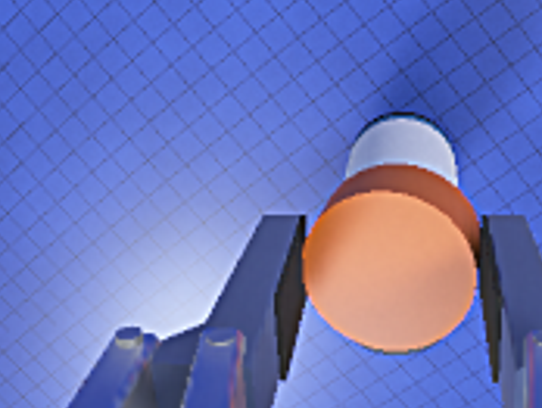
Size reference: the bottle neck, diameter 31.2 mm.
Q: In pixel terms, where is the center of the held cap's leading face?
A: [400, 240]
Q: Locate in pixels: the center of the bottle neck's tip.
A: [395, 303]
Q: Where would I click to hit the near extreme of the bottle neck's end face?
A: [397, 247]
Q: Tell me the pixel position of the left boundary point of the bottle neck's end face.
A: [334, 300]
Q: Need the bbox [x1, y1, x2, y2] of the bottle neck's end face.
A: [334, 247, 456, 354]
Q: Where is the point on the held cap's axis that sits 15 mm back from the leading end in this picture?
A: [389, 269]
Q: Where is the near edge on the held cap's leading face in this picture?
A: [404, 163]
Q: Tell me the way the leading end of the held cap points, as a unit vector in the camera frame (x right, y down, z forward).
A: [0.14, -0.38, 0.92]
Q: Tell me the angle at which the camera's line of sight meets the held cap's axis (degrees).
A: 26°
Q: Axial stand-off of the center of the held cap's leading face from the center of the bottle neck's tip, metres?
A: 0.0092 m
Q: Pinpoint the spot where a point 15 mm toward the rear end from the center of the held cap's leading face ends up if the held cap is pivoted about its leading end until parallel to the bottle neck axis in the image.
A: [399, 270]
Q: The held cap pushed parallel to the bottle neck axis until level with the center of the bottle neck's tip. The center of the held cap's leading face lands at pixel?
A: [401, 223]
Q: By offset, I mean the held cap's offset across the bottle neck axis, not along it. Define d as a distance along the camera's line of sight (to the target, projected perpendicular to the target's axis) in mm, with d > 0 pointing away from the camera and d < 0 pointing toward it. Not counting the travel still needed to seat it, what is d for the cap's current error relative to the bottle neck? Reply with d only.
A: -21.3
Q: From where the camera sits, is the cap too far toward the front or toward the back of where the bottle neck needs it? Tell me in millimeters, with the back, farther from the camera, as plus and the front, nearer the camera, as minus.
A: -21.3 mm
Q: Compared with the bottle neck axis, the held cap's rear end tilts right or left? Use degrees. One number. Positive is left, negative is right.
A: +8
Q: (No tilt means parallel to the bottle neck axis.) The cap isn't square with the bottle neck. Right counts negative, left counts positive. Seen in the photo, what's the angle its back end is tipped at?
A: 8°
